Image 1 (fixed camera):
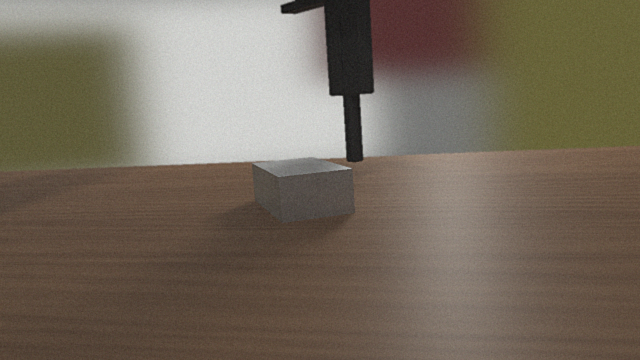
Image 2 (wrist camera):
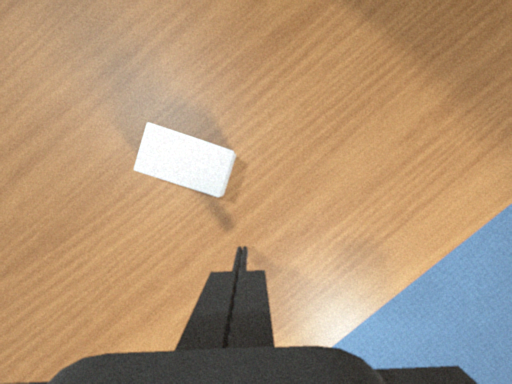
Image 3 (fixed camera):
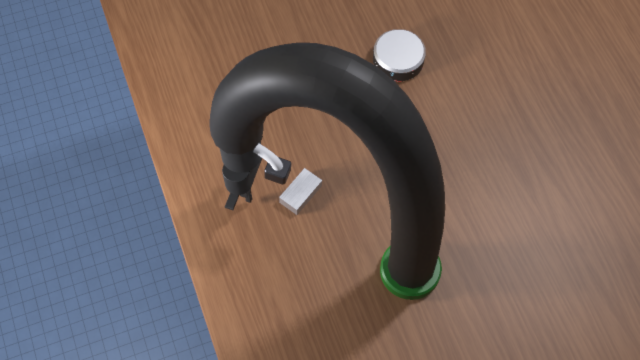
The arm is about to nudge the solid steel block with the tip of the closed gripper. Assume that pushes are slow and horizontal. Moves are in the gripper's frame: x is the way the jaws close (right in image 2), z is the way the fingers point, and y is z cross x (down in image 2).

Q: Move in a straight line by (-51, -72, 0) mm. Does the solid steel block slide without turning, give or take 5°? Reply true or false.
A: false

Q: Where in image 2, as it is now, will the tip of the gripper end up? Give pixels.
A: (171, 159)

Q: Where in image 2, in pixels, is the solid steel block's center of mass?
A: (188, 161)

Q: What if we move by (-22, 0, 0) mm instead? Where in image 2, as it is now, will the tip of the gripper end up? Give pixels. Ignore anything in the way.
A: (213, 252)
